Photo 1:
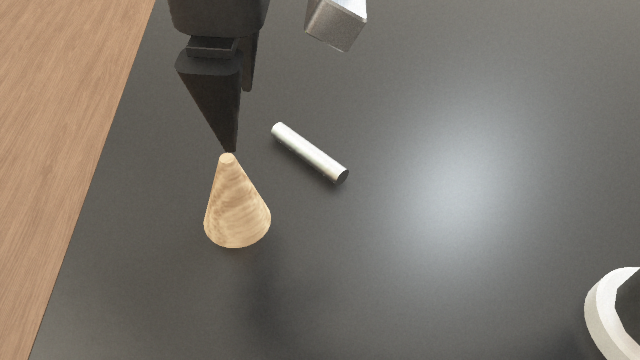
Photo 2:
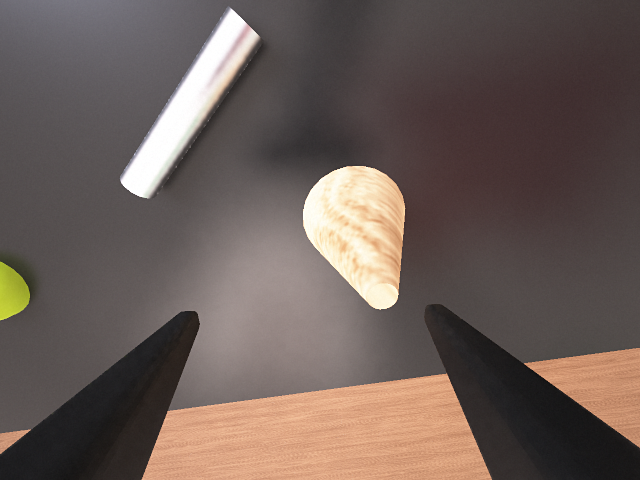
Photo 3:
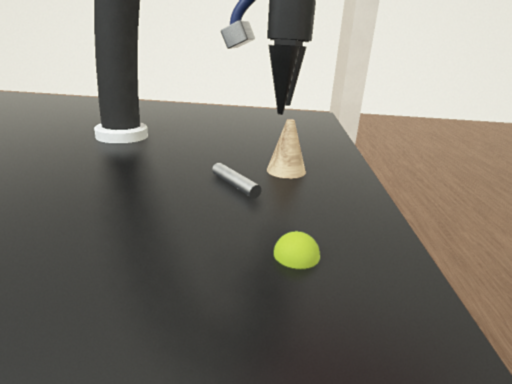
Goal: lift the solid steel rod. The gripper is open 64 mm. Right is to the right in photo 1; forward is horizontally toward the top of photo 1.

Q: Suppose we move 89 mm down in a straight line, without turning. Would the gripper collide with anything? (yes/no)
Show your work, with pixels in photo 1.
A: Path of the gripper's tip: (239, 118) to (249, 196)
Height above the table: 93 mm to 3 mm
After 31 mm, a finger hits the cone at (233, 179).
Answer: yes
